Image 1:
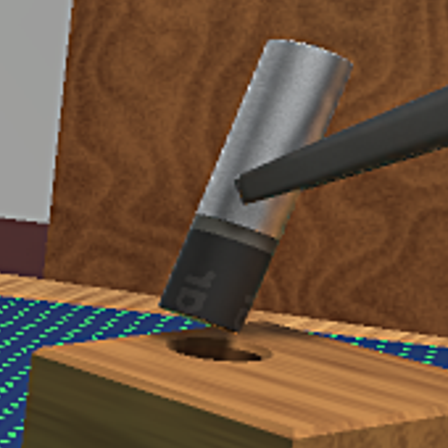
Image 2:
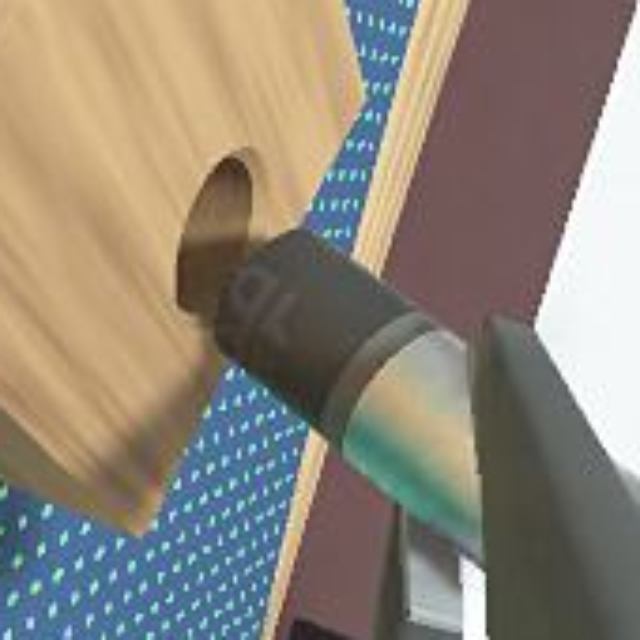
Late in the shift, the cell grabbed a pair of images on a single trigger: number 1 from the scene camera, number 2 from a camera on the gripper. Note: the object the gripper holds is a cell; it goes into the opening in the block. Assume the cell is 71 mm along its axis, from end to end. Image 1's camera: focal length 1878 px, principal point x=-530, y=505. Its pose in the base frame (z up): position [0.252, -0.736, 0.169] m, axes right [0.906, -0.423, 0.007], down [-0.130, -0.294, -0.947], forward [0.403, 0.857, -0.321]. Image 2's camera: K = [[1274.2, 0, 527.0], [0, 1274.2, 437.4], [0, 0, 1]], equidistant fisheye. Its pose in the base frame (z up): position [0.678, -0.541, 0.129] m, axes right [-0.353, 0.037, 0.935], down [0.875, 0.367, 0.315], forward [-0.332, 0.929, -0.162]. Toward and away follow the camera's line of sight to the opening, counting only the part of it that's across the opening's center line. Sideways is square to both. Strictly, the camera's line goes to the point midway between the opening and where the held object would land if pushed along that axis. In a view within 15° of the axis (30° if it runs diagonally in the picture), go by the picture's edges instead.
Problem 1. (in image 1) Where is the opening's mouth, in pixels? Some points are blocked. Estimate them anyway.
x=219, y=349

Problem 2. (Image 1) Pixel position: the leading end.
x=198, y=320

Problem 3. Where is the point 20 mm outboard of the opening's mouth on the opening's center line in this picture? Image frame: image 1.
x=230, y=270

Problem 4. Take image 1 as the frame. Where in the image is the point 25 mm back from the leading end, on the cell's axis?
x=237, y=226

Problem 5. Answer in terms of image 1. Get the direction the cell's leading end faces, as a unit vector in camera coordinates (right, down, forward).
[-0.33, 0.93, 0.18]

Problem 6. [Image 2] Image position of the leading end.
x=269, y=291

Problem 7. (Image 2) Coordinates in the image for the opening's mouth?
x=224, y=239

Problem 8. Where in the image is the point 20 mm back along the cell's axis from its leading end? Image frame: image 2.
x=373, y=375

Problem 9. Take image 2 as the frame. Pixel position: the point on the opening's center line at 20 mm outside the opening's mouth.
x=361, y=281

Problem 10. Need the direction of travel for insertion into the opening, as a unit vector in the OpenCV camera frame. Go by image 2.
[-0.94, -0.32, 0.16]

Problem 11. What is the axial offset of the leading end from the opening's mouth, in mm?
5.2

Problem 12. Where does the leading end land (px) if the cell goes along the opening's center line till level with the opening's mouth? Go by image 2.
x=236, y=281

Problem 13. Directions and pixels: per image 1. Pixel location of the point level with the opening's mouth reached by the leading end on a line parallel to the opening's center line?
x=195, y=340

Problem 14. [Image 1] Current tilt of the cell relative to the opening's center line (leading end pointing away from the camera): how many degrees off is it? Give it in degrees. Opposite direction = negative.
-14

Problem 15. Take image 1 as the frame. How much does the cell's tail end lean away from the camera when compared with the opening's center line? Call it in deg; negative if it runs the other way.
14

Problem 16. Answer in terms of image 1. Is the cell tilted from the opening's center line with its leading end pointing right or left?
left

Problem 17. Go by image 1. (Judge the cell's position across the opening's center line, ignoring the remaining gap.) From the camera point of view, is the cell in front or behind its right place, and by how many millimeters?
Behind, 7.3 mm

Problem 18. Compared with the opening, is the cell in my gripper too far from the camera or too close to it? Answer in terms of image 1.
It's too far from the camera.
